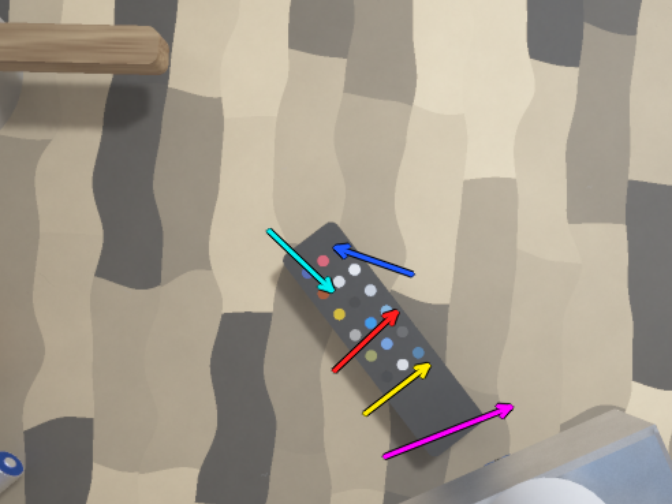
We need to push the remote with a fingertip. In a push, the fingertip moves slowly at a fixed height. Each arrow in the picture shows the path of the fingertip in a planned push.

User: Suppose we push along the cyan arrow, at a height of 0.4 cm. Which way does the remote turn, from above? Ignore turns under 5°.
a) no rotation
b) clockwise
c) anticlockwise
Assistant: a
